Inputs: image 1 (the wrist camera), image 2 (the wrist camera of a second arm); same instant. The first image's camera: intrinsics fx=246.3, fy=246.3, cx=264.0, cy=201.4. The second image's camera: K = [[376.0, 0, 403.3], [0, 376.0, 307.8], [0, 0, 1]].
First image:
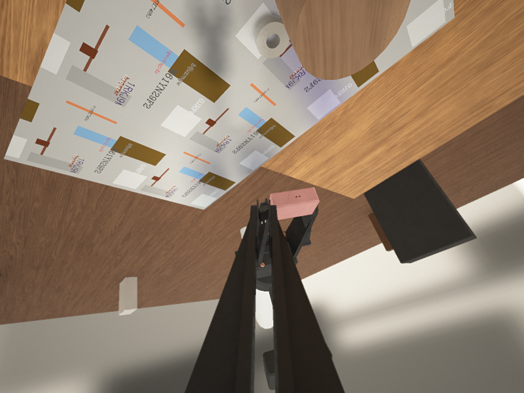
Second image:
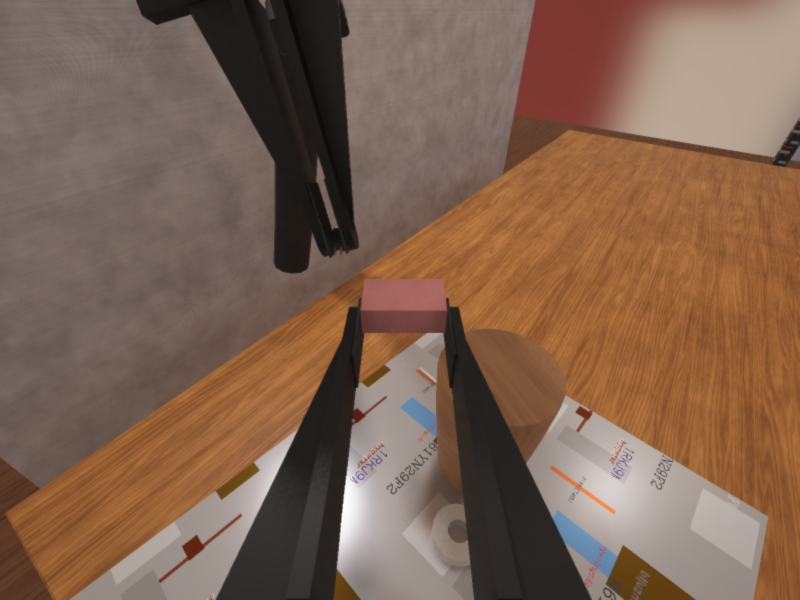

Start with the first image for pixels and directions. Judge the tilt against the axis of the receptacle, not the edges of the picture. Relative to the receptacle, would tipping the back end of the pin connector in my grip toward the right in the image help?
Yes
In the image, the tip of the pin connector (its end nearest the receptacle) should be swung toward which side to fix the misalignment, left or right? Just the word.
left
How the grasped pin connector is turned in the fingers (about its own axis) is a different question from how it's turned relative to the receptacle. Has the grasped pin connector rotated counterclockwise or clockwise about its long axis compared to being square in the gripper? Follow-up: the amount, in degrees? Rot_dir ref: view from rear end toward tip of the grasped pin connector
Hard to tell from this view: somewhere between 2 deg clockwise and 34 deg counterclockwise. I'd look again from closer, or from another side.
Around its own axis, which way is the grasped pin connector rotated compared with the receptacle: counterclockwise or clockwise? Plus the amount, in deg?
Hard to tell from this view: somewhere between 0 deg and 36 deg counterclockwise. I'd look again from closer, or from another side.
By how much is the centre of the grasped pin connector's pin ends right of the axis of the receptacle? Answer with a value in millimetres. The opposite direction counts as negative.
-17
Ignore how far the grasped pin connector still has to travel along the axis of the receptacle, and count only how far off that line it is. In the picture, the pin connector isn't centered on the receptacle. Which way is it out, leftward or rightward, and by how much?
Leftward, 17 mm
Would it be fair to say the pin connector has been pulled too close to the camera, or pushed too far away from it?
pulled
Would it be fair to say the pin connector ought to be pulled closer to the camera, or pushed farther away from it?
pushed
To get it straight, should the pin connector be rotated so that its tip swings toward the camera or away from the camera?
Toward the camera
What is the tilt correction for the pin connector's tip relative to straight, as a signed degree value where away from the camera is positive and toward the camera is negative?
-3°
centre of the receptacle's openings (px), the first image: (297, 196)
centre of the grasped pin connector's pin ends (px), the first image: (263, 222)
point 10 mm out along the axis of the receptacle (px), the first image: (300, 189)
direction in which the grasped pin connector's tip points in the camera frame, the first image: [0.00, 0.48, 0.88]
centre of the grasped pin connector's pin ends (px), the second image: (338, 255)
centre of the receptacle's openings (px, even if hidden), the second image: (407, 288)
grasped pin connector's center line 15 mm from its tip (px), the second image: (339, 237)
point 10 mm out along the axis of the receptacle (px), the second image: (407, 275)
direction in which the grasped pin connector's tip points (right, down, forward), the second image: [0.10, 0.65, -0.76]
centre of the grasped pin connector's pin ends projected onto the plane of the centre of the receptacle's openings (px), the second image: (337, 257)
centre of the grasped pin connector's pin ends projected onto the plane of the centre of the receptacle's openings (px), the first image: (263, 223)
